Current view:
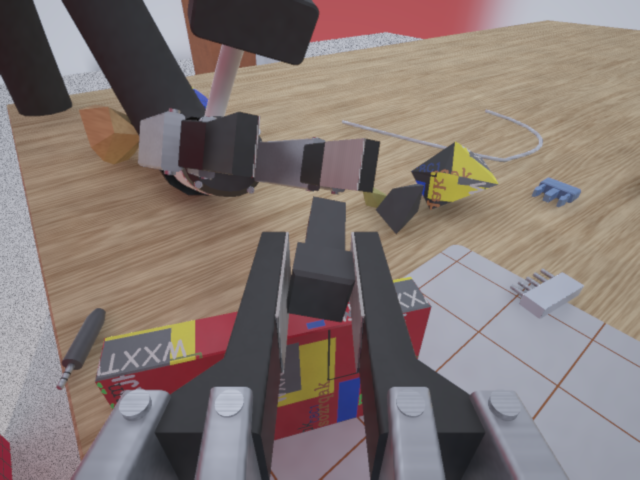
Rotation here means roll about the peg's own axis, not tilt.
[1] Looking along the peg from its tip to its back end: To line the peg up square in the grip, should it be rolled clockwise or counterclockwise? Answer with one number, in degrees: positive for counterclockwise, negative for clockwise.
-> -10
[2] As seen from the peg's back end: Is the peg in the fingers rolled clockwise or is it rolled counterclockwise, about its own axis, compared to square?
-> clockwise
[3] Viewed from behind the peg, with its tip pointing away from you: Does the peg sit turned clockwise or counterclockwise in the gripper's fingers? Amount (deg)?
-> clockwise, 10 deg
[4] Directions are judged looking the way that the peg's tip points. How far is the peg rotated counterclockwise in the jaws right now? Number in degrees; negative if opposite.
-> -10
